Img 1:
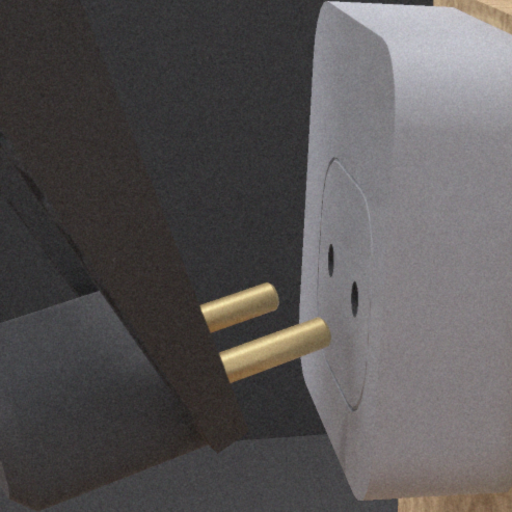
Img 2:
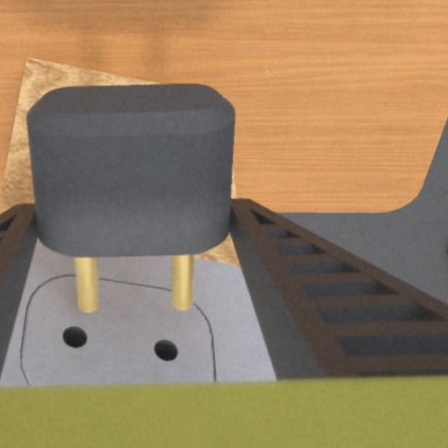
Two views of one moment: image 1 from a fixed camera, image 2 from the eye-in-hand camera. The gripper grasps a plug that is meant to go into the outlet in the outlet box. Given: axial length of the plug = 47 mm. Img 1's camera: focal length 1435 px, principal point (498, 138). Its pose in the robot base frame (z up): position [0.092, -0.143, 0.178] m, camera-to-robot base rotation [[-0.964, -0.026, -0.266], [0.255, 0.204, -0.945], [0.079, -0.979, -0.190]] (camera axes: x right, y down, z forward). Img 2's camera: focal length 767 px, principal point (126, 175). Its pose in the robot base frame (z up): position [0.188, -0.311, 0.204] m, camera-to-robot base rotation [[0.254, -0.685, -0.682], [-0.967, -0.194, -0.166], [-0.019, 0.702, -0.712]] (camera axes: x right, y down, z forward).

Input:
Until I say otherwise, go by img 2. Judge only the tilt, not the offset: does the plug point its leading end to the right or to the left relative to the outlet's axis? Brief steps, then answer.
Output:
Leading end at (135, 306)
30 mm back along its center line: (132, 180)
If it were straight, that would be at (175, 209)
The difference has a component of 51.4 px to the left
At about 5.54 px/mm, that's 51.4 / 5.54 = 9.3 mm
Its tail end leans asin(9.3 / 30) = 18° that way, so its leading end points to the right
=> Right

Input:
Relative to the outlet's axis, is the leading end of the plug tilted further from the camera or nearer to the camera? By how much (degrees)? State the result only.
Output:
9° nearer

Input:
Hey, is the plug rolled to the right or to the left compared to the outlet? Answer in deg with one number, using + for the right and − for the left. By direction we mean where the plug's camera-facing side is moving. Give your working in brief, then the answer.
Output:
Across its leading end, its midline runs from (78, 307) to (192, 305)
Matched to the outlet, that would run from (78, 307) to (192, 305)
So it's rolled about 0°
=> 0

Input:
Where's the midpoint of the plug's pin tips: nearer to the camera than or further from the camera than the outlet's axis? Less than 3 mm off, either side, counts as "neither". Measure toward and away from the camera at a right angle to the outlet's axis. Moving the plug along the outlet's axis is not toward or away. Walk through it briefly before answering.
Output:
Img 2: leading end at (135, 306), outlet at (120, 343)
Img 1: leading end at (299, 312), outlet at (342, 279)
Let g be the gap along the axis, d the offset away from img 2's camera, and s the offset to the right in img 2
s ≈ -0.1 mm
In img 2 it looks 8.0 mm out along the axis: 0.57 g + 0.82 d = 8.0
In img 1 it looks 6.3 mm out along the axis: 0.98 g + 0.11 d + 0.16 s = 6.3
Solving: g = 5.8 mm, d = 5.7 mm
=> Further
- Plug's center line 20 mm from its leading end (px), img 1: (169, 358)
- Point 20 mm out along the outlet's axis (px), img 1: (203, 280)
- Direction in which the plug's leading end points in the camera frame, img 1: [0.85, -0.27, 0.46]
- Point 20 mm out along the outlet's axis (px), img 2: (144, 285)
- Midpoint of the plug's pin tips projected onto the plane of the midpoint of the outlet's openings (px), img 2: (128, 322)
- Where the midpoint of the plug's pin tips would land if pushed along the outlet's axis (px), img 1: (338, 311)
